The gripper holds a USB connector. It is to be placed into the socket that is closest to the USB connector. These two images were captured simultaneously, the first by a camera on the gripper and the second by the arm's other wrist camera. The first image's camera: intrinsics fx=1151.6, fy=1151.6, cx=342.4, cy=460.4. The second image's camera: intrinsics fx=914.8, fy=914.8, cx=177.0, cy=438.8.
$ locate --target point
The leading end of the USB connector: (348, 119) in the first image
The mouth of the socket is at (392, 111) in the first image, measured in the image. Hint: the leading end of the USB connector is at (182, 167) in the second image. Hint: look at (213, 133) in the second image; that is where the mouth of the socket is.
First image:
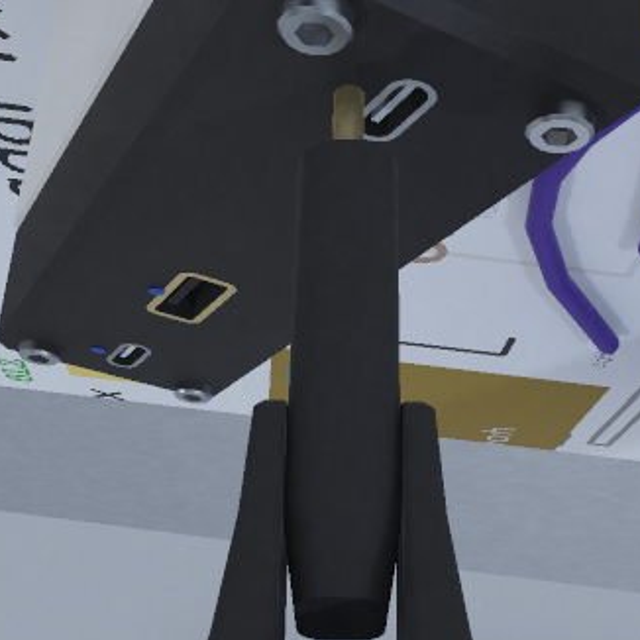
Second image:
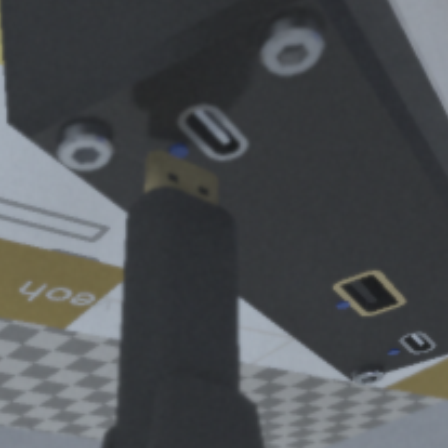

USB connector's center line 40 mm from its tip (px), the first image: (341, 560)
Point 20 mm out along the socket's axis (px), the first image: (371, 326)
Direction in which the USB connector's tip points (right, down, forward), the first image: [0.01, -0.88, 0.47]
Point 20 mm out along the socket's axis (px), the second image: (239, 306)
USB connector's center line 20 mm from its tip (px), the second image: (180, 324)
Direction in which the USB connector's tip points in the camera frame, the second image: [0.01, -0.88, 0.47]
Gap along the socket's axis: 2.4 mm
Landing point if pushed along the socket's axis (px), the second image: (179, 148)
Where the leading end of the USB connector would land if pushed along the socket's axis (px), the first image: (351, 94)

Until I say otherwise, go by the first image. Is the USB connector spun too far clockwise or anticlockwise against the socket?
anticlockwise

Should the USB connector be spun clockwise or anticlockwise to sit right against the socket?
clockwise

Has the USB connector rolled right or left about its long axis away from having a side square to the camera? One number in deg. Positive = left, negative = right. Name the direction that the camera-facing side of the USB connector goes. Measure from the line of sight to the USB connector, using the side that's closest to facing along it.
0

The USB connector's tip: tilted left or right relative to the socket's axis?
Left

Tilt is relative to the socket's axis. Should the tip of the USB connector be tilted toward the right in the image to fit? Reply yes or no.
yes

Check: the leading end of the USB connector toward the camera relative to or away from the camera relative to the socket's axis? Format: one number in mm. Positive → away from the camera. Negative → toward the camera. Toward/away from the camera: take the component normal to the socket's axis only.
-1.8

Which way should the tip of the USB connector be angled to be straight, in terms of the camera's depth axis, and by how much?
Toward the camera, 12°

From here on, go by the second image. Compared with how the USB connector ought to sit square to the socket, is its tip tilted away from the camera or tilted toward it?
Away from the camera

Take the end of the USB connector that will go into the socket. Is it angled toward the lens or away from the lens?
Away from the lens
